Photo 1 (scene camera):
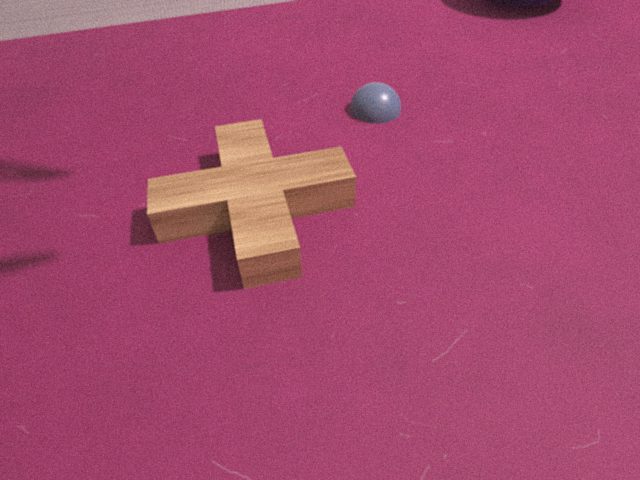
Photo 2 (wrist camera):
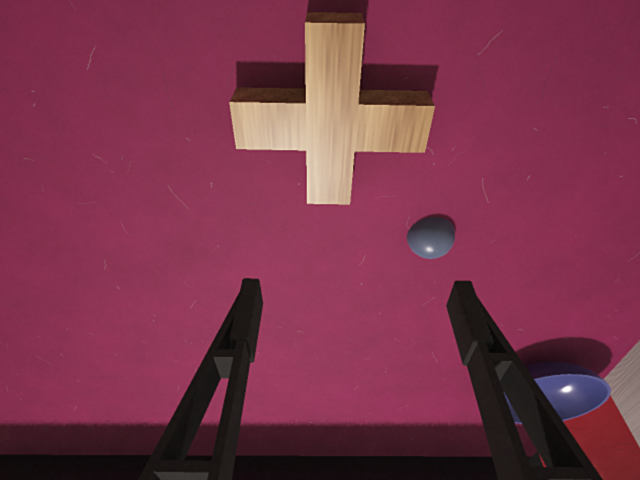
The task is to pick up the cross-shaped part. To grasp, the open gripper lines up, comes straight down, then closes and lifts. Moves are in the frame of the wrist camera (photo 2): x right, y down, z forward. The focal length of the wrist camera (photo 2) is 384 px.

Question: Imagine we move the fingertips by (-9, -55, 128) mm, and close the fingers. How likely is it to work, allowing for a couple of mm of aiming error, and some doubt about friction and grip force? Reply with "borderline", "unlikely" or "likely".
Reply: likely
